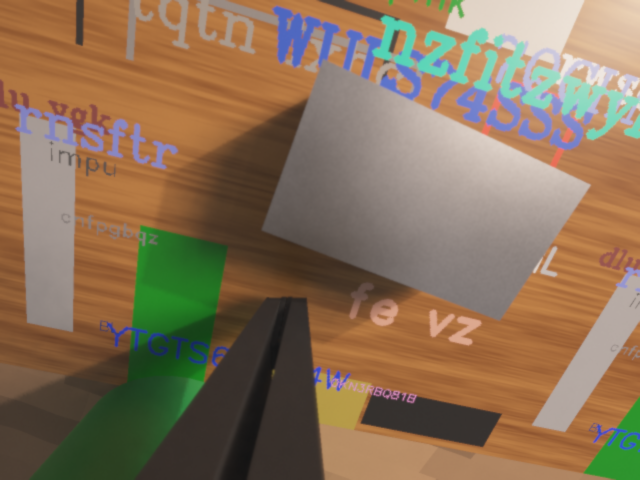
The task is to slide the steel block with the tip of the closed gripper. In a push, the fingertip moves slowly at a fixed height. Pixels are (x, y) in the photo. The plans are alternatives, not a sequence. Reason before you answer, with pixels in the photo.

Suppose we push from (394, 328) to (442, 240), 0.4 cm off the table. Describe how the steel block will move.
Center of mass: (405, 198)
Looking along the push, its line passes 2.5 cm right of the center of mass.
Pushing on the right turns it counterclockwise.
Answer: It slides, and turns counterclockwise by about 25° (seen from above).

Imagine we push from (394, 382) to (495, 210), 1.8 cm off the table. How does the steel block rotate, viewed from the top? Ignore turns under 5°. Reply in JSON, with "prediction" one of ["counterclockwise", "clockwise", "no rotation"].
Center of mass: (405, 198)
Looking along the push, its line passes 2.8 cm right of the center of mass.
Pushing on the right turns it counterclockwise.
Answer: {"prediction": "counterclockwise"}
